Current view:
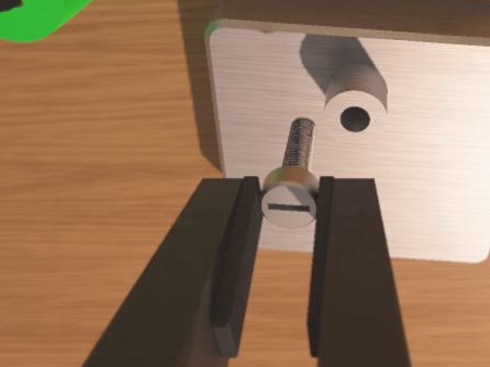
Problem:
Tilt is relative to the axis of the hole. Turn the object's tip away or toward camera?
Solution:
toward
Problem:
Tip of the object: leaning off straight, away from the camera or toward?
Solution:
Away
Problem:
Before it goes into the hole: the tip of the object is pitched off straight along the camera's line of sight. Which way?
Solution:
Away from the lens
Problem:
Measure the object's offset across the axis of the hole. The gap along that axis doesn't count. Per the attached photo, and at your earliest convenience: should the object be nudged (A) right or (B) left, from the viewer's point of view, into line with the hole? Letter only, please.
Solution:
A
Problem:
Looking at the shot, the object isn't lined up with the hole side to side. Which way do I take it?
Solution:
Right
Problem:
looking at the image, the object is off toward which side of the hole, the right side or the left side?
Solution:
the left side
